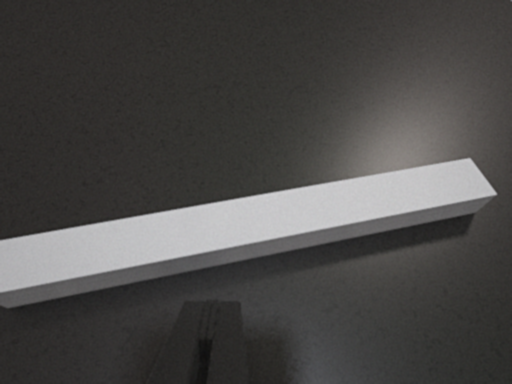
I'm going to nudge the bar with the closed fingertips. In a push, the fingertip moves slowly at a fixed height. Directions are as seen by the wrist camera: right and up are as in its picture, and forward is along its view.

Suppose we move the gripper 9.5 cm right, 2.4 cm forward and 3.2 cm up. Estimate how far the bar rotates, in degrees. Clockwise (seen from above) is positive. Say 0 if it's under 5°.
0
